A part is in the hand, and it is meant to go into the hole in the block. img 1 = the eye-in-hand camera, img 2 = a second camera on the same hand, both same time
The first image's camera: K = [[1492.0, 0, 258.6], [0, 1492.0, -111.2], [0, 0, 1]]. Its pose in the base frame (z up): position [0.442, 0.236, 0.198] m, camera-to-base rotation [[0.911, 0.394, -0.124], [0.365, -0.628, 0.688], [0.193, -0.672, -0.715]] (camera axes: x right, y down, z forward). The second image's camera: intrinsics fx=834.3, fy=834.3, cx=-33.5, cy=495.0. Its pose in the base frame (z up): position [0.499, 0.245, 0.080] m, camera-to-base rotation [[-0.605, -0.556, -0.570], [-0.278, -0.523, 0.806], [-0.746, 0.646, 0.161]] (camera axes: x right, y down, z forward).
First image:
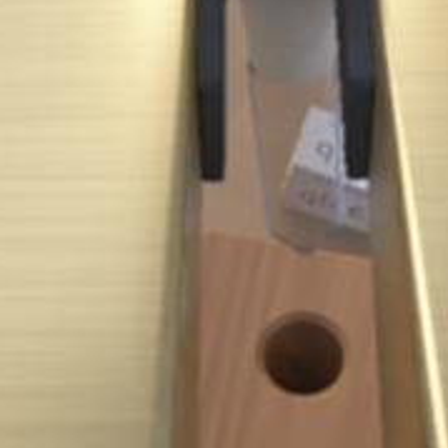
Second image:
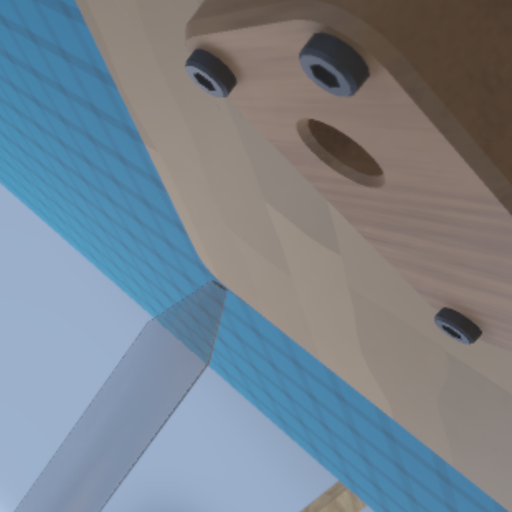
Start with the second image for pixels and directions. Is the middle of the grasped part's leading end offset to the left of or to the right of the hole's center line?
Left

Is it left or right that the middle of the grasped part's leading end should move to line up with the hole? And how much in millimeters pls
Right, 1 mm

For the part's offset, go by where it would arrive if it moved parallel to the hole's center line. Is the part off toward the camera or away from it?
away

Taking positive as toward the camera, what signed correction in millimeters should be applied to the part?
+3 mm

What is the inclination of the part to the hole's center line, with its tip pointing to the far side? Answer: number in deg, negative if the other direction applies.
1

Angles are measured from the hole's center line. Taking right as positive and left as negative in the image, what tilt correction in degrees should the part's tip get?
4°

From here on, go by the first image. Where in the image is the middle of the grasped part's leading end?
(305, 247)

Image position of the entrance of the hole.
(303, 354)

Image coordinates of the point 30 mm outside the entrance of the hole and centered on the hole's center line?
(307, 204)

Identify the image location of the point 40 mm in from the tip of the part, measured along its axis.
(287, 14)

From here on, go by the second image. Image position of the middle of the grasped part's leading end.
(219, 285)

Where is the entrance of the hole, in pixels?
(339, 153)

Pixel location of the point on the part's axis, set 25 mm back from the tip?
(88, 468)

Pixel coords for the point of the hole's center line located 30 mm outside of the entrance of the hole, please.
(148, 386)

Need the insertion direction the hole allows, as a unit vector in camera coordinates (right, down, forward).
[0.60, -0.76, -0.24]

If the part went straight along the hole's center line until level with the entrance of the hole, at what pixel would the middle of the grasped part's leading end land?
(325, 155)

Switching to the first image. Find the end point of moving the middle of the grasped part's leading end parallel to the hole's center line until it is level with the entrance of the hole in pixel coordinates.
(303, 327)

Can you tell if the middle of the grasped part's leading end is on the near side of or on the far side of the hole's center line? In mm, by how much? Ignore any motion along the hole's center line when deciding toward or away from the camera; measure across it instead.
Far side, 3 mm
